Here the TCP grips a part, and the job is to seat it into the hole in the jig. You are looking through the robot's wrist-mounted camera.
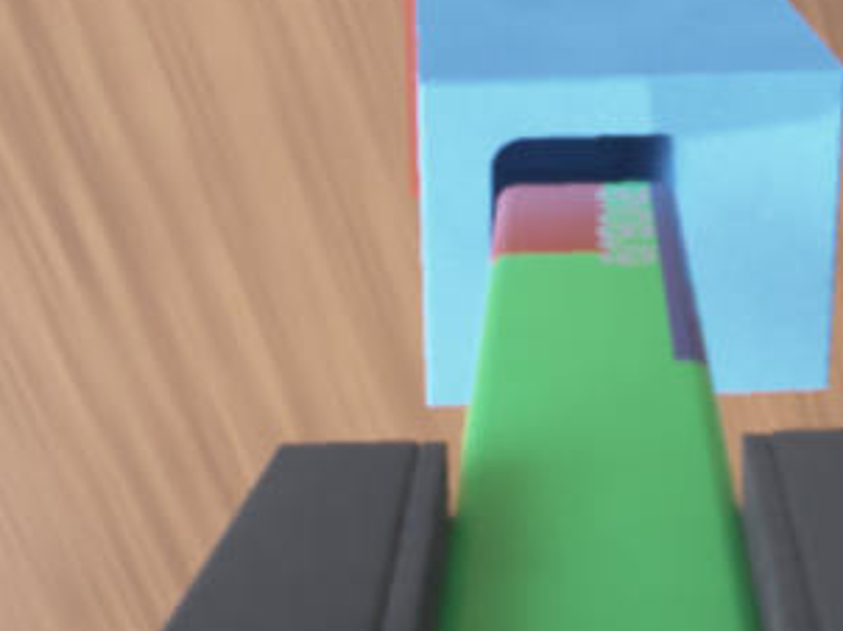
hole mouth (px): [591, 230]
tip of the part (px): [590, 269]
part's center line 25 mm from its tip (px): [593, 392]
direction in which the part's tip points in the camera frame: [-0.02, -0.28, 0.96]
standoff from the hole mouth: 11.8 mm
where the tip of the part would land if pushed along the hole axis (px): [576, 216]

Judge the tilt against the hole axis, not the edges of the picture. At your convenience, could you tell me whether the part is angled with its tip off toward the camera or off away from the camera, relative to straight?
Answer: Away

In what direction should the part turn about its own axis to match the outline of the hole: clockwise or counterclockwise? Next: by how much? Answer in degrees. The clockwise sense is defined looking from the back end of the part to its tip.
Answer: clockwise, 1°

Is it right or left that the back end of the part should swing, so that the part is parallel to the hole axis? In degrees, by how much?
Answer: right, 4°

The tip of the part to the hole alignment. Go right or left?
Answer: right

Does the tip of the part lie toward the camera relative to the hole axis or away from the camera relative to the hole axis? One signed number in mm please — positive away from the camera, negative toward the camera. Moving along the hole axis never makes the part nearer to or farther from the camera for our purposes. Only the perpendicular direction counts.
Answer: -1.6
